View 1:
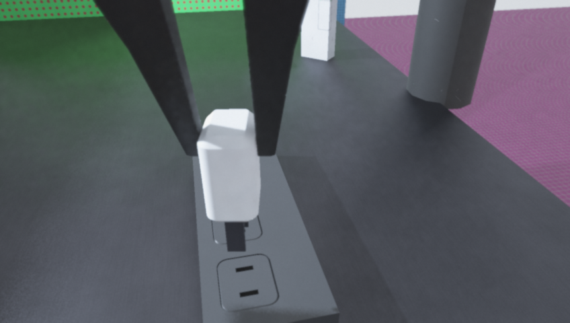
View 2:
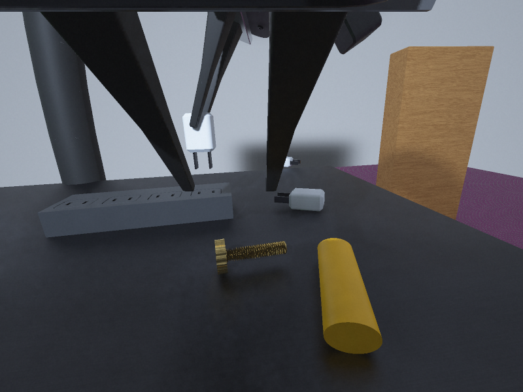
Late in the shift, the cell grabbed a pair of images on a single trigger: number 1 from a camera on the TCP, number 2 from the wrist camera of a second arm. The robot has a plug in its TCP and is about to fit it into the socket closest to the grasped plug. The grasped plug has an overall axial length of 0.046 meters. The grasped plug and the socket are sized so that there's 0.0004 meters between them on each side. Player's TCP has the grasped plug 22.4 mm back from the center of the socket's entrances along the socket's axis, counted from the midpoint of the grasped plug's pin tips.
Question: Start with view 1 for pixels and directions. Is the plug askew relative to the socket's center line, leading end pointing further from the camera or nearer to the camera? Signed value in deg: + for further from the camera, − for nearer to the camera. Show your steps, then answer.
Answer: Leading end at (238, 238)
30 mm back along its center line: (232, 167)
If it were straight, that would be at (232, 167)
The difference has a component of 0.0 px further from the camera
At about 1.66 px/mm, that's 0.0 / 1.66 = 0.0 mm
Its top leans asin(0.0 / 30) = 0° that way
Answer: 0
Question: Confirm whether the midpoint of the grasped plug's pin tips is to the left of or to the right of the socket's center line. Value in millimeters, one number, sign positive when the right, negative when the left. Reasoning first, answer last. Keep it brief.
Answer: Leading end at (238, 238), socket at (246, 280)
Gap along the axis ≈ 22.4 mm
Pushed straight in, it lands at (242, 281)
Its miss has a component of 4.4 px to the left
Scale that way ≈ 2.59 px/mm
Offset = 4.4 / 2.59 = 1.7 mm
Answer: -1.7
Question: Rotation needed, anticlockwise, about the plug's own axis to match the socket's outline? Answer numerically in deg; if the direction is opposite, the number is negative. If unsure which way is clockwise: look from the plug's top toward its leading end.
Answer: 12
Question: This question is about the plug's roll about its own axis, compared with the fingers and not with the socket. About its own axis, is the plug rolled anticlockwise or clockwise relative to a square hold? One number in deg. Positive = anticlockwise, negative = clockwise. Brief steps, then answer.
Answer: Across its leading end, its midline runs from (229, 238) to (247, 238)
Square in the fingers, that would run from (229, 238) to (247, 238)
So it's rolled about 0°
Answer: 0
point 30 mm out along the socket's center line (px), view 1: (241, 220)
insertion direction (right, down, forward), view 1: [0.01, 0.85, 0.52]
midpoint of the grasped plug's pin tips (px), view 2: (203, 168)
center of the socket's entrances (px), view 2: (206, 192)
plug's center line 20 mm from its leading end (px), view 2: (201, 145)
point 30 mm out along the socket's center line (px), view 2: (202, 159)
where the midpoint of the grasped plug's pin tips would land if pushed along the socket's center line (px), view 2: (206, 192)
